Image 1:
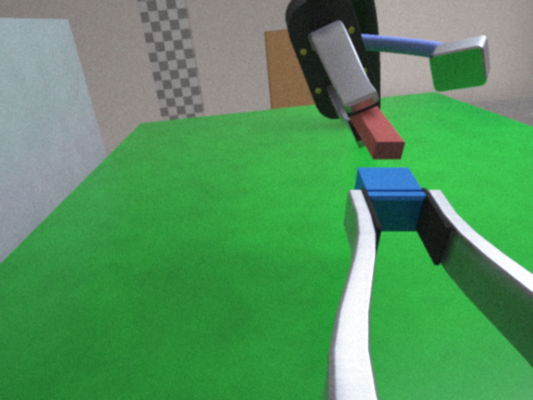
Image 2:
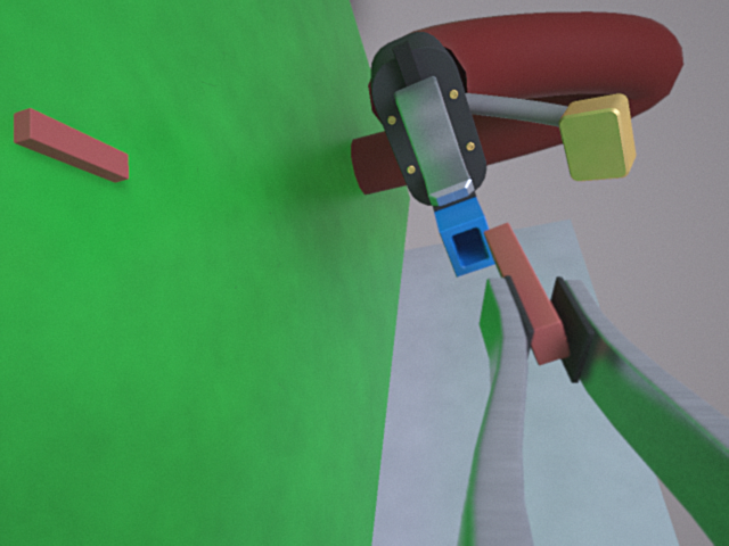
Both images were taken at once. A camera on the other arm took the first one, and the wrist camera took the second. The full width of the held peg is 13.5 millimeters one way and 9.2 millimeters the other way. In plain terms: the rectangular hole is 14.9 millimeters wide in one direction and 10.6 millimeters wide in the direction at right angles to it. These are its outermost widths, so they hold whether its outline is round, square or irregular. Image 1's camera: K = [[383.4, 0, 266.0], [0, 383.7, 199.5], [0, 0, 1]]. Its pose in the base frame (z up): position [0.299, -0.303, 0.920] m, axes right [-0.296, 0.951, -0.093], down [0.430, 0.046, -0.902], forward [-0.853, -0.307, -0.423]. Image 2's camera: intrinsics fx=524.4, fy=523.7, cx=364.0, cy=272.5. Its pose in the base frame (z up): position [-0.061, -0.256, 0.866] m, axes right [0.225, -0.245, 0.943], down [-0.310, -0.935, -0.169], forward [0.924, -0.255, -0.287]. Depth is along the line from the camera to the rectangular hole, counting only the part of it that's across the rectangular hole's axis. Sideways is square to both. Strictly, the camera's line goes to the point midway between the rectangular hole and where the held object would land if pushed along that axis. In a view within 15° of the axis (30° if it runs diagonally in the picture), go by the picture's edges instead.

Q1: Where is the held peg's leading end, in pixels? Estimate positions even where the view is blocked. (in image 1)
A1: [388, 151]
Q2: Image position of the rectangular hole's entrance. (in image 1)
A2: [379, 184]
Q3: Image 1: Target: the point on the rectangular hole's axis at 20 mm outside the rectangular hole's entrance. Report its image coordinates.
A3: [369, 163]
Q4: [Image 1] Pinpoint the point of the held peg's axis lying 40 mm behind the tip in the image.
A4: [366, 117]
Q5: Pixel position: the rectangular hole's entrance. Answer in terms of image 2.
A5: [470, 248]
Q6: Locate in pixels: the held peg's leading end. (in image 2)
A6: [500, 241]
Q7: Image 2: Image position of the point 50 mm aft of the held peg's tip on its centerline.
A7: [544, 334]
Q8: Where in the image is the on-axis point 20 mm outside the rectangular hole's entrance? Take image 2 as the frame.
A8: [479, 276]
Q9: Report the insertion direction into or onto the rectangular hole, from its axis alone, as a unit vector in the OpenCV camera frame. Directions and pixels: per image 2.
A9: [0.00, -0.53, 0.85]
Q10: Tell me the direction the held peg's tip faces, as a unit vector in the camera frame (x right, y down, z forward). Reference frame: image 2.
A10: [-0.02, -0.56, 0.83]
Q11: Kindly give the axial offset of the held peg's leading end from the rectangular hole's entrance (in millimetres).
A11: 12 mm
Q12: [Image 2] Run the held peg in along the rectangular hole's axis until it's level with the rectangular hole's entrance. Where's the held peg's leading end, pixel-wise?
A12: [494, 226]
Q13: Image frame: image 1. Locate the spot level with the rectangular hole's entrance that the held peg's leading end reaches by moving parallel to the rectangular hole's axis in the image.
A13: [396, 163]
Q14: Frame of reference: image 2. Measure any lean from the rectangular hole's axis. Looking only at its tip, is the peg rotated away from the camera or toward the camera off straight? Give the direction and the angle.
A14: Toward the camera, 2°
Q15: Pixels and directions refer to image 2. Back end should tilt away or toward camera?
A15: toward
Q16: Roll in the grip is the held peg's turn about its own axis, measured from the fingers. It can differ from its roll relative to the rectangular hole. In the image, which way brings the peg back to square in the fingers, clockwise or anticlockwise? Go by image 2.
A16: clockwise
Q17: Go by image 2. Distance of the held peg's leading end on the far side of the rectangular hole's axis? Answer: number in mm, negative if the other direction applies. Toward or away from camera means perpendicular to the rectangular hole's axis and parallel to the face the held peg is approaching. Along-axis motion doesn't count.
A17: -5
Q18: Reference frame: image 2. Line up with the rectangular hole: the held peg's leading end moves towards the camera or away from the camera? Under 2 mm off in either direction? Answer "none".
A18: Away
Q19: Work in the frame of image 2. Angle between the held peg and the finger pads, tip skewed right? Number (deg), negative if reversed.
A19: -2
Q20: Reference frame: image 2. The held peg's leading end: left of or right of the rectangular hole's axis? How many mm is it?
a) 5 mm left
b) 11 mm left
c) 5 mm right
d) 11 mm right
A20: d
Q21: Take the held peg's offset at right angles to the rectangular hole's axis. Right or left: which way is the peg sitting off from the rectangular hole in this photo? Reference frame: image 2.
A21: right
